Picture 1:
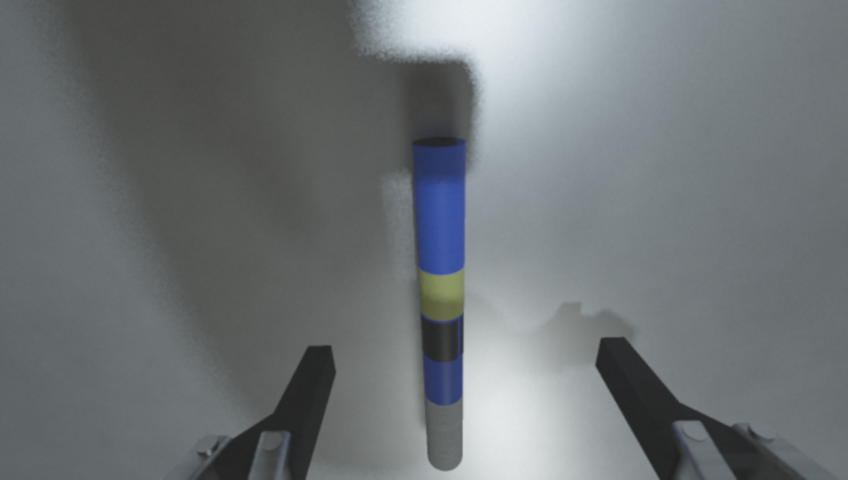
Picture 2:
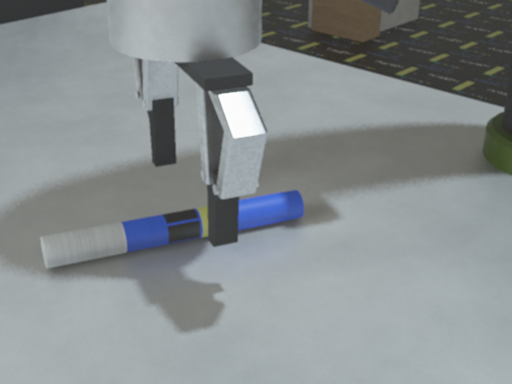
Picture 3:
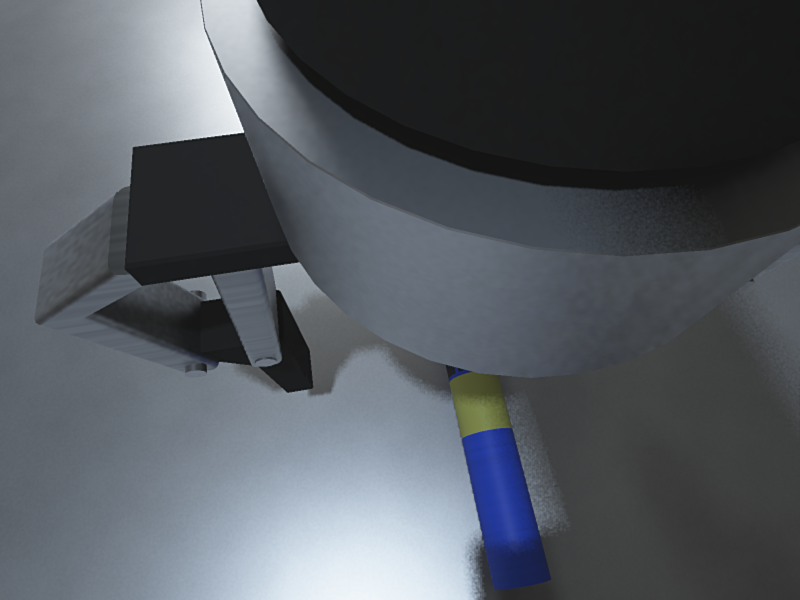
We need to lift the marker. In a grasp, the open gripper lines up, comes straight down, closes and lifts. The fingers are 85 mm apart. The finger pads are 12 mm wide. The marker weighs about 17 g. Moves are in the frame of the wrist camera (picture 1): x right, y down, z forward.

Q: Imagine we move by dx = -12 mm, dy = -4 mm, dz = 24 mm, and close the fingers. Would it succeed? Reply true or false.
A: true

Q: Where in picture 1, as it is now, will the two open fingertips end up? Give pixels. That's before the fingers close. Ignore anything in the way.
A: [318, 329] and [537, 323]

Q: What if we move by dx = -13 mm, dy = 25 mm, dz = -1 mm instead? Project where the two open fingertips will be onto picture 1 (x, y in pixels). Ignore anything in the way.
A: [292, 437] and [556, 430]

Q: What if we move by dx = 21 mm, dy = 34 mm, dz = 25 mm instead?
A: [402, 426] and [621, 421]
